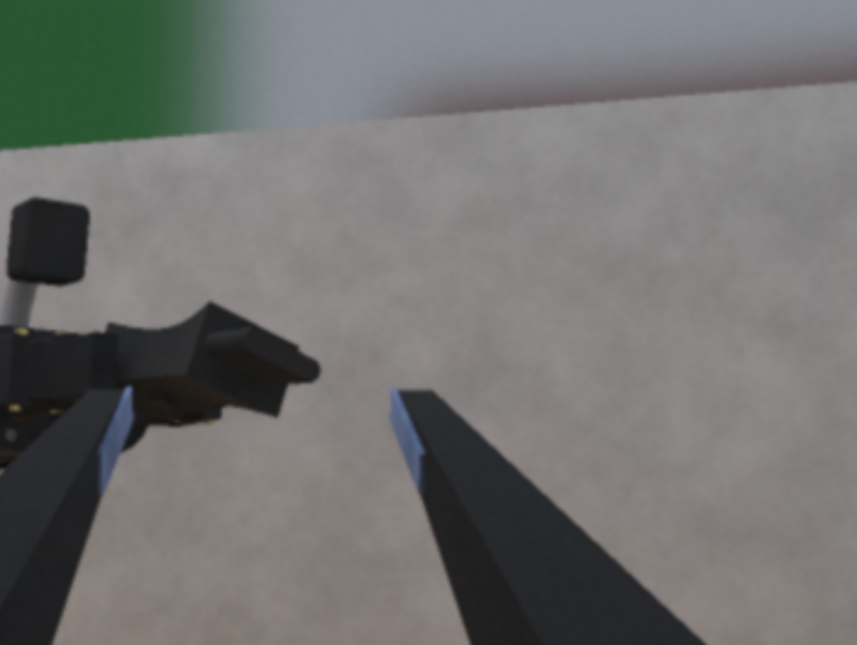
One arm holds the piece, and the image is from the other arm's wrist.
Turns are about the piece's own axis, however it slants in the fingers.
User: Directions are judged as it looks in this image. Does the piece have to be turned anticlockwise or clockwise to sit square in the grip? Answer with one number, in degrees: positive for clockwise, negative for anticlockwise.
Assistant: -17
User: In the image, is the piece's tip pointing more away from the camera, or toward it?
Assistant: Toward
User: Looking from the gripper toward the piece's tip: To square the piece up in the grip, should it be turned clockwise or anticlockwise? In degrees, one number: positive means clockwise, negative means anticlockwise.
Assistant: +17
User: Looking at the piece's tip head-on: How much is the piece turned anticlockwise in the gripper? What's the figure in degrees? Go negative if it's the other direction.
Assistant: -17
